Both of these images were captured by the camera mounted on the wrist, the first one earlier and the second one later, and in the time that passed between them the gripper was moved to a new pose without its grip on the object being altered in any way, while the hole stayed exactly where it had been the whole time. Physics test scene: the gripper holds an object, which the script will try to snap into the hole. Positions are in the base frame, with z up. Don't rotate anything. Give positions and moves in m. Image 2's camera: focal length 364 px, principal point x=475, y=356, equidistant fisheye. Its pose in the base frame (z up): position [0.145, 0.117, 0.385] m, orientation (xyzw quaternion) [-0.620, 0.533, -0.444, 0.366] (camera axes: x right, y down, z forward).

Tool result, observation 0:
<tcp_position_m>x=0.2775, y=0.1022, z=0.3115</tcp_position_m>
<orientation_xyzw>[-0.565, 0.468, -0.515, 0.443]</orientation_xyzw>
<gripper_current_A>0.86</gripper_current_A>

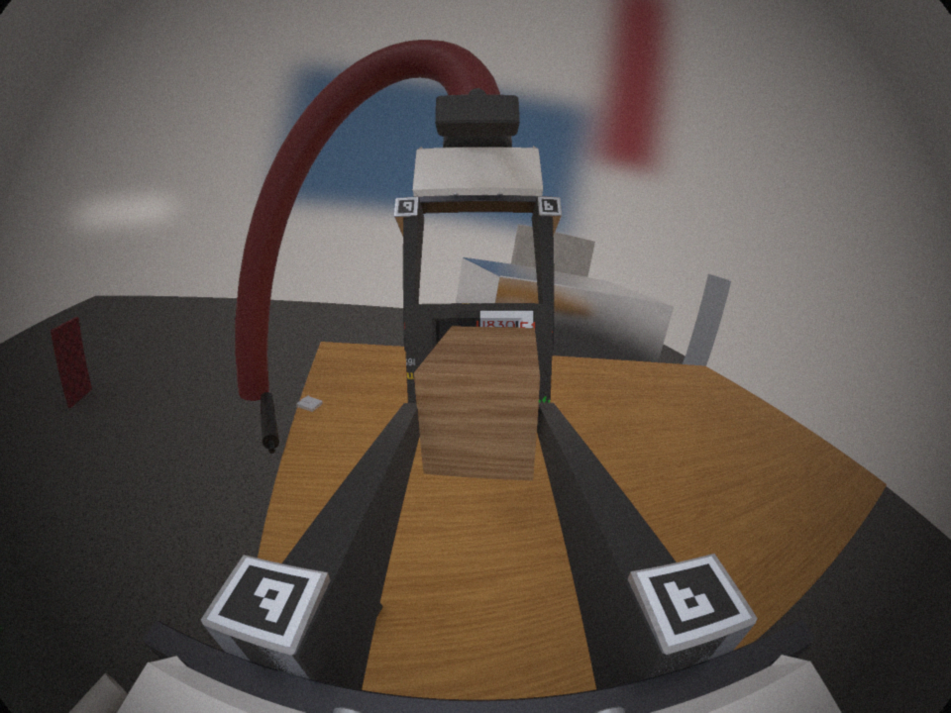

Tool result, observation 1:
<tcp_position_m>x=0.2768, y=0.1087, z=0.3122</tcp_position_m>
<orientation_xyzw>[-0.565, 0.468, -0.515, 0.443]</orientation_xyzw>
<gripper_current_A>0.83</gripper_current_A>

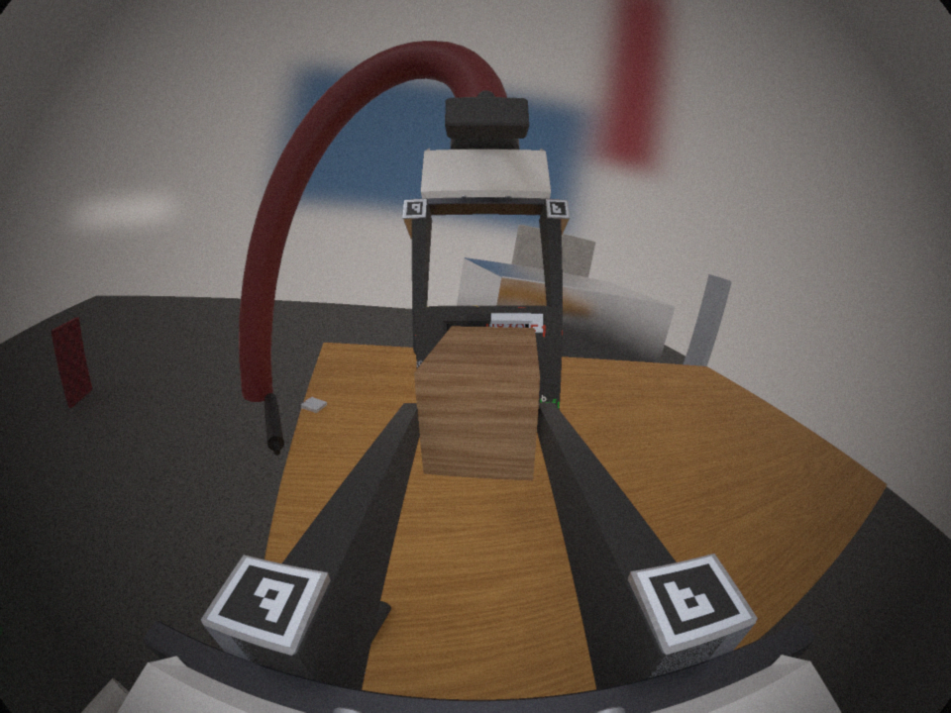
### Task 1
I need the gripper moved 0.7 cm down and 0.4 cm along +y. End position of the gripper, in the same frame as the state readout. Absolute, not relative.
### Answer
x=0.2768, y=0.1127, z=0.3052

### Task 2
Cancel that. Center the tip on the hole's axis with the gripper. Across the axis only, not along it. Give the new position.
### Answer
x=0.2766, y=0.1111, z=0.3111

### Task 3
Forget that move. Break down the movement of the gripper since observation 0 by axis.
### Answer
x=-0.0007, y=0.0065, z=0.0007
